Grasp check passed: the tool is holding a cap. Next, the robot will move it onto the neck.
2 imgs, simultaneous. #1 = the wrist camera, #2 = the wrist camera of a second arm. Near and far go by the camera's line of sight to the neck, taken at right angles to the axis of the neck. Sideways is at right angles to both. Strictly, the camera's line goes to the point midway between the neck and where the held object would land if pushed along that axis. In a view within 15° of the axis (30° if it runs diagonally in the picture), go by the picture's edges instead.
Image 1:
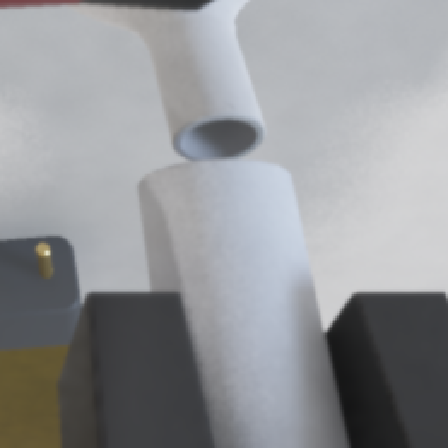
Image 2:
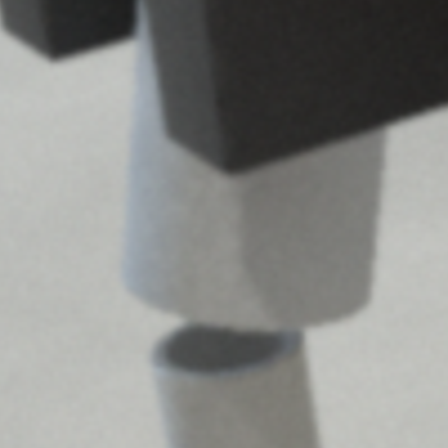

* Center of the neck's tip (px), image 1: (219, 140)
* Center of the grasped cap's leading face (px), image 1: (212, 180)
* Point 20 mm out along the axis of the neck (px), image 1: (271, 325)
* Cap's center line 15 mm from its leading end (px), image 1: (238, 332)
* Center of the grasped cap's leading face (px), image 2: (246, 288)
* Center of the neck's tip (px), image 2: (226, 343)
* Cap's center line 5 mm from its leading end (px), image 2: (253, 214)
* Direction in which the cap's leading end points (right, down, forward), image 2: [-0.12, 0.93, 0.34]
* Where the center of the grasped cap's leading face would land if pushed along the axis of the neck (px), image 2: (255, 344)
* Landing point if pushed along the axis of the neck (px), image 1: (203, 147)

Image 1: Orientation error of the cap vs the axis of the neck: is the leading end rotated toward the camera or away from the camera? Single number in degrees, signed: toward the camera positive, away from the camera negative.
13

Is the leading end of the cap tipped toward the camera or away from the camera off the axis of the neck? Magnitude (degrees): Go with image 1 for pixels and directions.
Toward, 13 deg

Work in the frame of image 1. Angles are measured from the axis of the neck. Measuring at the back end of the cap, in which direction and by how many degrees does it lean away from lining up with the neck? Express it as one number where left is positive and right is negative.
+5°

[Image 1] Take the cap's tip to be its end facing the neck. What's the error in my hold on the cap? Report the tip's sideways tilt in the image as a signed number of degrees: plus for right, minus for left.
5°

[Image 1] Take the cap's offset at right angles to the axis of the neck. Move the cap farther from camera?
No

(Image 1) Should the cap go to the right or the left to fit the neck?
It should go to the right.
